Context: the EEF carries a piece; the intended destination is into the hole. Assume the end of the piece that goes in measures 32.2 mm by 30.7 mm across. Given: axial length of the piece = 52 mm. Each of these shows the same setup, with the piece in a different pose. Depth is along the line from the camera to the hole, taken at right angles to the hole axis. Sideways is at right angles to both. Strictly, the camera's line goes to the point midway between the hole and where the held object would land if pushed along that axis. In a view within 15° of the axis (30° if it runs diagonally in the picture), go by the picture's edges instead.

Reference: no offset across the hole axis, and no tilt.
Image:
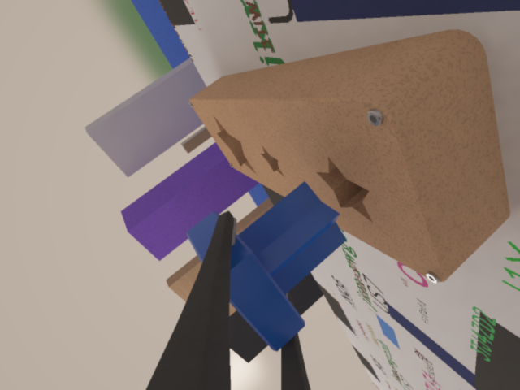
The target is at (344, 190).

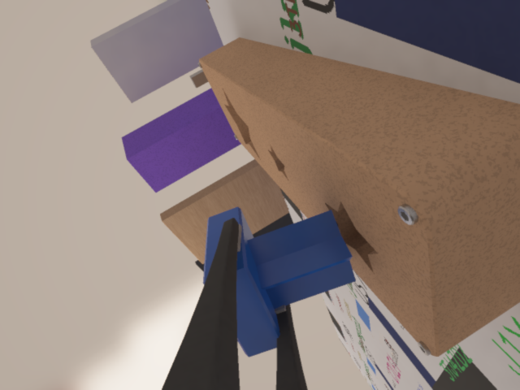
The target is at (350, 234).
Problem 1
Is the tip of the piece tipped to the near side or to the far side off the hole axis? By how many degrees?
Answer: near side, 5°
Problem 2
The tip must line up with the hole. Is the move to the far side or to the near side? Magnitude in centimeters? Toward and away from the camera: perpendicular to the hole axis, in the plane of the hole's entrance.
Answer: near side, 0.6 cm
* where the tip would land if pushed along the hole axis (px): (348, 237)

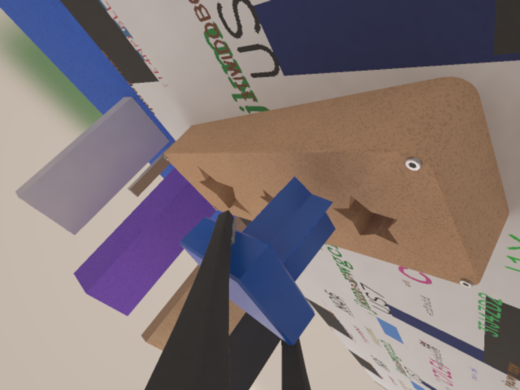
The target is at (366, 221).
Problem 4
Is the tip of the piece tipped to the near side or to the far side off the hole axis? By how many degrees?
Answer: far side, 4°
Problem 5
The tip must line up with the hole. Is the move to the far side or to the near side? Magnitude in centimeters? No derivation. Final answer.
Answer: far side, 0.9 cm
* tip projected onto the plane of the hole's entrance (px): (323, 183)

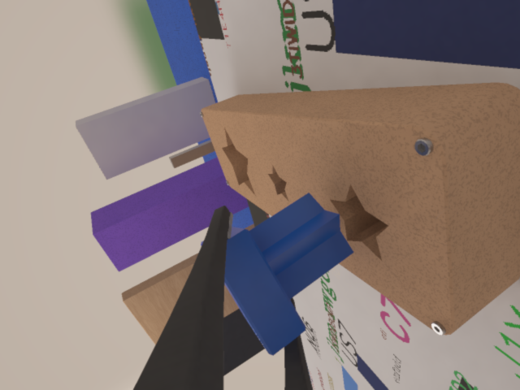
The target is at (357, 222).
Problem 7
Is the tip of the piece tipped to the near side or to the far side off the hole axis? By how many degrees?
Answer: near side, 3°
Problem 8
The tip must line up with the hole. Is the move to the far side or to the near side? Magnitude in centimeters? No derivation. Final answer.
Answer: near side, 0.8 cm
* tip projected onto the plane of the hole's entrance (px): (343, 215)

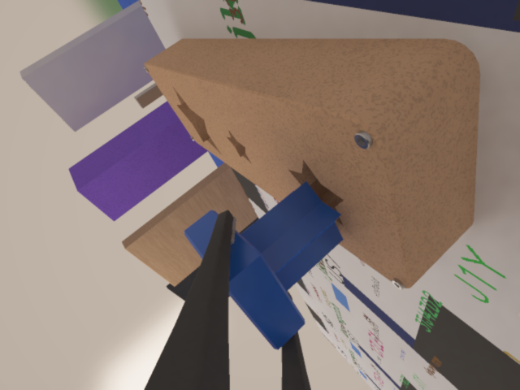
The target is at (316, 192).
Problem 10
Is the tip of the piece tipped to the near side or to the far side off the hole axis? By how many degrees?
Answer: far side, 2°
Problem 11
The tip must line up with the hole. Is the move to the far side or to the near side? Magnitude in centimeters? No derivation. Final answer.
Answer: near side, 0.7 cm
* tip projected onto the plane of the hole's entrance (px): (322, 206)

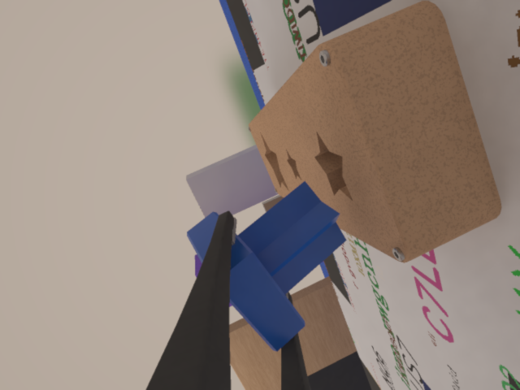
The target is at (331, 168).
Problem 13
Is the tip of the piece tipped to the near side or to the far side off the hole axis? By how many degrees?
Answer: far side, 5°
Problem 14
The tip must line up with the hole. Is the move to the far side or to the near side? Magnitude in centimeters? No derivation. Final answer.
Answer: far side, 0.5 cm
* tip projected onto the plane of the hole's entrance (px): (349, 197)

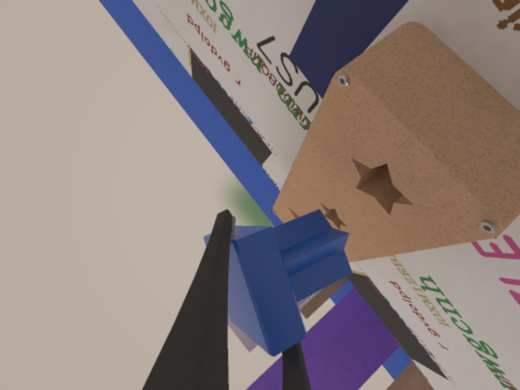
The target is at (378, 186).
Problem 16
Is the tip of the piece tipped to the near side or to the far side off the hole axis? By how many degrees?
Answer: far side, 17°
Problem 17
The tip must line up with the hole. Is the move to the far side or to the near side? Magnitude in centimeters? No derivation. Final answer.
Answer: near side, 0.9 cm
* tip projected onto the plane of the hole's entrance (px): (378, 200)

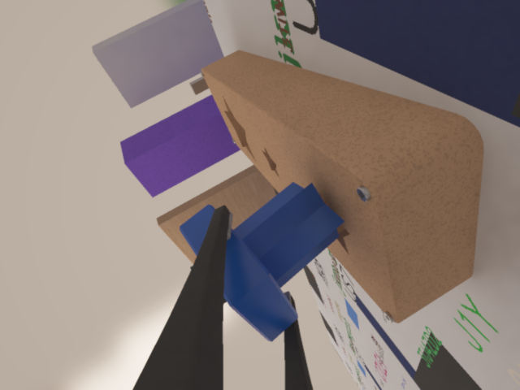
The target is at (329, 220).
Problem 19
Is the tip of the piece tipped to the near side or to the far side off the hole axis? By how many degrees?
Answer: far side, 3°
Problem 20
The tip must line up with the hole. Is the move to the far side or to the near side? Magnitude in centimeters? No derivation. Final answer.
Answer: far side, 1.2 cm
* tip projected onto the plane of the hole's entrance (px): (326, 202)
